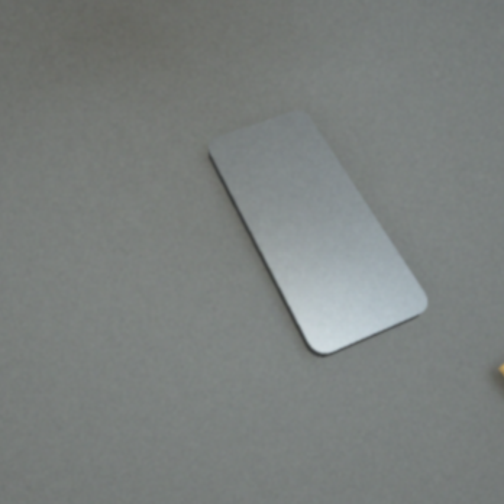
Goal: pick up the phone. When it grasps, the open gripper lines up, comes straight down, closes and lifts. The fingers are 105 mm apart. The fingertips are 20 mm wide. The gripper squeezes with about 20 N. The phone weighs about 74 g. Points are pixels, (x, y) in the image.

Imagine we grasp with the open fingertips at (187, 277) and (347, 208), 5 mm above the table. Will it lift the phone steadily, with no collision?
No.
